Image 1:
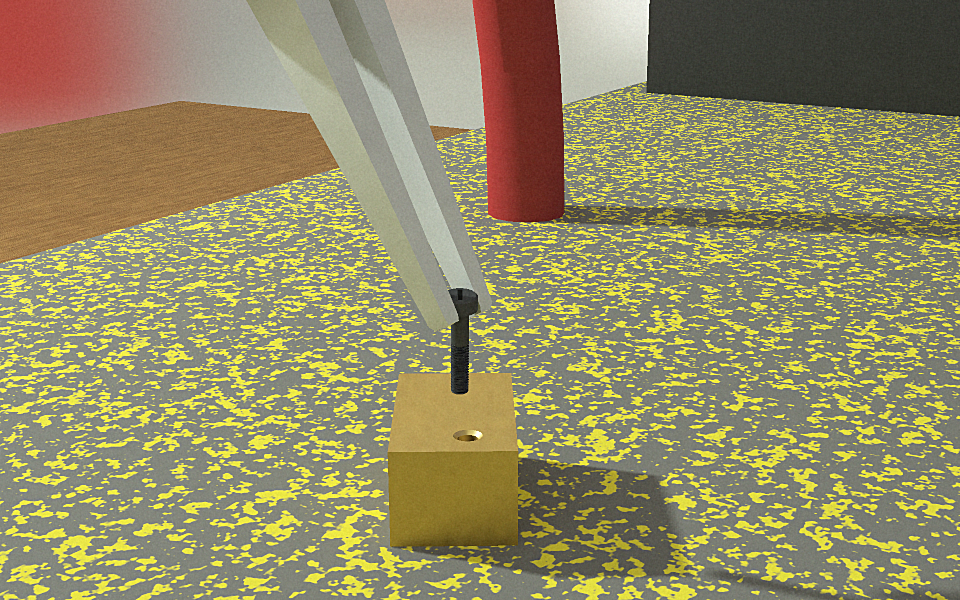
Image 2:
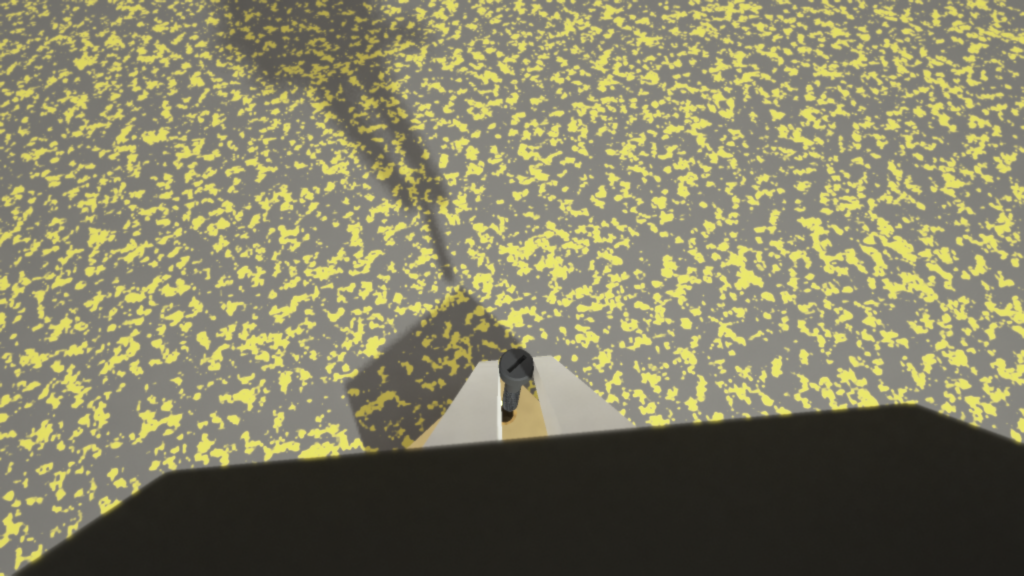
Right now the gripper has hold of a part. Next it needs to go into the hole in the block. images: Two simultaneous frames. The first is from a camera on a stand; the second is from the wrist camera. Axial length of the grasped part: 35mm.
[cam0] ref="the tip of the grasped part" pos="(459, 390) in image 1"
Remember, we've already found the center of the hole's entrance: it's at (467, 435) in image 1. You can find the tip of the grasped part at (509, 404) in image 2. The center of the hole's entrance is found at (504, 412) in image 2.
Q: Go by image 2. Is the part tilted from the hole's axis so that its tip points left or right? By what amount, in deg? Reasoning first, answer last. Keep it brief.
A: Tip at (509, 404)
30 mm back along its center line: (515, 369)
If it were straight, that would be at (507, 379)
The difference has a component of 8.3 px right
At about 3.09 px/mm, that's 8.3 / 3.09 = 2.7 mm
Its tail end leans asin(2.7 / 30) = 5° that way, so its tip points left
Final answer: left, 5°
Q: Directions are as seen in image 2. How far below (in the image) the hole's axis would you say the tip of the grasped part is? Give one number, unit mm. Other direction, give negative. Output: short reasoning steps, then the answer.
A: Tip at (509, 404), hole at (504, 412)
Gap along the axis ≈ 16.4 mm
Pushed straight in, it lands at (510, 415)
Its miss has a component of 2.5 px down in the image
Scale that way ≈ 2.5 px/mm
Offset = 2.5 / 2.5 = 1.0 mm
Final answer: 1.0
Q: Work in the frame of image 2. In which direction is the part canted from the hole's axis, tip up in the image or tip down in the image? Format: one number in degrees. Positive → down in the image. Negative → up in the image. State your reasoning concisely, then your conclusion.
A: Tip at (509, 404)
30 mm back along its center line: (515, 369)
If it were straight, that would be at (507, 379)
The difference has a component of 9.4 px up in the image
At about 2.97 px/mm, that's 9.4 / 2.97 = 3.2 mm
Its tail end leans asin(3.2 / 30) = 6° that way, so its tip points down in the image
Final answer: 6
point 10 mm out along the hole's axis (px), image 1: (467, 407)
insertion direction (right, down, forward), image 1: [0.00, 0.96, 0.29]
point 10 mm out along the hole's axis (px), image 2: (503, 406)
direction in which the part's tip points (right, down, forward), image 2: [-0.07, 0.55, 0.83]
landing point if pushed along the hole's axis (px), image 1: (460, 436)
